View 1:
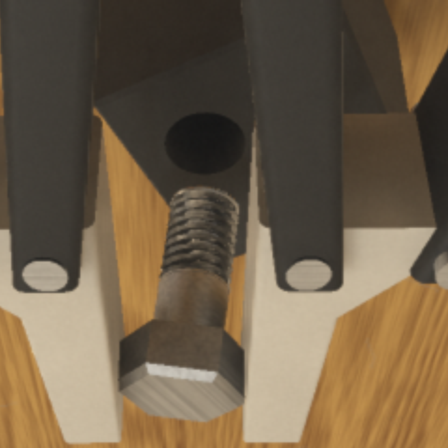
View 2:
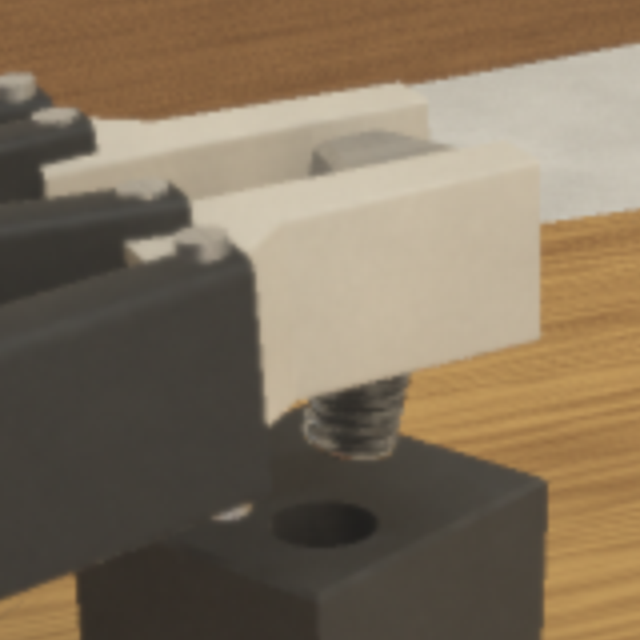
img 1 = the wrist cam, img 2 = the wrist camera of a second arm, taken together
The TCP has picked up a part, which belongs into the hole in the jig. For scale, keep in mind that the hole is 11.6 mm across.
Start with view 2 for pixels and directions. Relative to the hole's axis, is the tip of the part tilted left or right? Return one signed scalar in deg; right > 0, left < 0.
-11
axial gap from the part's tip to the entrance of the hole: 9 mm
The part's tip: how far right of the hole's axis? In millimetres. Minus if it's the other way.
3
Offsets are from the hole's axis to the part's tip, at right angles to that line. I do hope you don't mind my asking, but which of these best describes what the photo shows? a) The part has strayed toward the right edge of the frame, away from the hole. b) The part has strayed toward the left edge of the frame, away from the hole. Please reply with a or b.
a
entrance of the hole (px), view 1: [205, 144]
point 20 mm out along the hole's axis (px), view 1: [205, 252]
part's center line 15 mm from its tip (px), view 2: [376, 304]
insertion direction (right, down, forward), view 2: [0.03, 0.85, 0.52]
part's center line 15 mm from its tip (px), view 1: [192, 298]
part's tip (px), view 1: [205, 205]
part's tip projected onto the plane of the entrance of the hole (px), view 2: [348, 519]
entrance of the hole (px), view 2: [323, 524]
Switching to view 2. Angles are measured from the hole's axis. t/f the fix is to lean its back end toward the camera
false
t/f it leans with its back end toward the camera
true
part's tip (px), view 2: [348, 440]
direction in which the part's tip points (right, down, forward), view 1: [0.12, -0.93, 0.34]
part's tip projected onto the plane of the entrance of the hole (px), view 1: [205, 159]
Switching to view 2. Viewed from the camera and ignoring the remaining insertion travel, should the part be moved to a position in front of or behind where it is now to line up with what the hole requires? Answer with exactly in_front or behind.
in_front
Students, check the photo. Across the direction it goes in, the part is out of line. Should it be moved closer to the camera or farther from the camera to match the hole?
Closer
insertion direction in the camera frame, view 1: [0.00, -0.87, 0.49]
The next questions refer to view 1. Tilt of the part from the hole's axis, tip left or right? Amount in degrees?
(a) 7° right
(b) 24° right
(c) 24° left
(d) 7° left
a
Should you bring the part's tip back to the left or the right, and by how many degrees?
The left, 7°
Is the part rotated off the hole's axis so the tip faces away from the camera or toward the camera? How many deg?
toward, 9°
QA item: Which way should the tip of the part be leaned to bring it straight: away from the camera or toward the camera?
The tip should be leaned 9° away from the camera.
